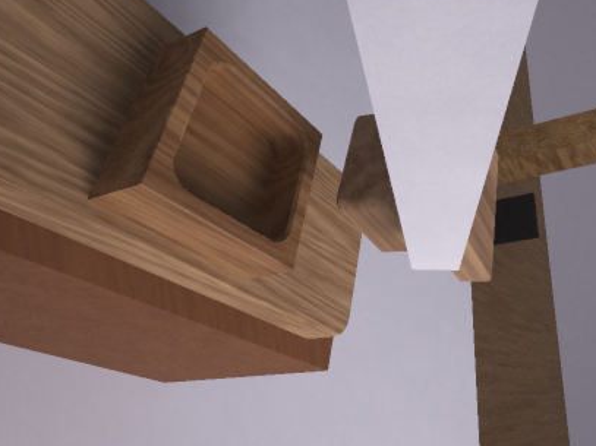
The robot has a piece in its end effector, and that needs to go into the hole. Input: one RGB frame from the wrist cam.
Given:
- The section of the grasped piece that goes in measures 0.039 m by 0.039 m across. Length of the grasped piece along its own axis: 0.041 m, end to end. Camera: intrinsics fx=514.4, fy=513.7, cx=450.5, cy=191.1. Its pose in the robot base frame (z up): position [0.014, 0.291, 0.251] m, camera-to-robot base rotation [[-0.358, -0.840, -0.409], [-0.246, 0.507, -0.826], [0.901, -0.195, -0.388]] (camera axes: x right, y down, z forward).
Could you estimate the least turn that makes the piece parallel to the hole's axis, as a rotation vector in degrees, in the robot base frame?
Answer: [-1, 8, 0]

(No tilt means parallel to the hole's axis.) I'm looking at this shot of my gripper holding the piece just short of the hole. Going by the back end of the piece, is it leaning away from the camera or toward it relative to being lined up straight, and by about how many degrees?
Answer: Away from the camera, 3.7°

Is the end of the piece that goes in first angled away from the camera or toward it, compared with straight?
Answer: toward

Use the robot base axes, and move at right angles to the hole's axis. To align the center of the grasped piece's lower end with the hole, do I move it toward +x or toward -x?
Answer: +x

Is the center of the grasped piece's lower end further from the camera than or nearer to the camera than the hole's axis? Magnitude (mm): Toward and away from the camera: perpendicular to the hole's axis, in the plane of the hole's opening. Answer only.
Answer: 37.1 mm further

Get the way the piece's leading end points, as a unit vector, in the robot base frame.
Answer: [0.14, 0.02, -0.99]

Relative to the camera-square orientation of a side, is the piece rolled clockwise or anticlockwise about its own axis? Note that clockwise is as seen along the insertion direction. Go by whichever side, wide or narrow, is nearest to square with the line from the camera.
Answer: clockwise

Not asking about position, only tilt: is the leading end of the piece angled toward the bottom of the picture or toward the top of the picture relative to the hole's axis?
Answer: up

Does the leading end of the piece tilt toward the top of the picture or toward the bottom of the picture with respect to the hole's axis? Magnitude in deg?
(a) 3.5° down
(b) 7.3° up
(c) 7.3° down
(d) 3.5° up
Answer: b

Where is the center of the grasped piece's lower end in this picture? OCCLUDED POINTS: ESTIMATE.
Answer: x=369, y=185

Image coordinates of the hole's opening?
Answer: x=252, y=153

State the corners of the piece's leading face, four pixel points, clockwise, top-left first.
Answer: x=356, y=115, x=396, y=171, x=382, y=252, x=334, y=205

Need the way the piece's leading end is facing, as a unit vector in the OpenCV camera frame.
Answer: [-0.95, 0.08, 0.31]

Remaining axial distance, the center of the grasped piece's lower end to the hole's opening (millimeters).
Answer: 14.4 mm

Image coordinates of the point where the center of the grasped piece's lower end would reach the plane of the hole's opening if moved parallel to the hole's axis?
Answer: x=337, y=193
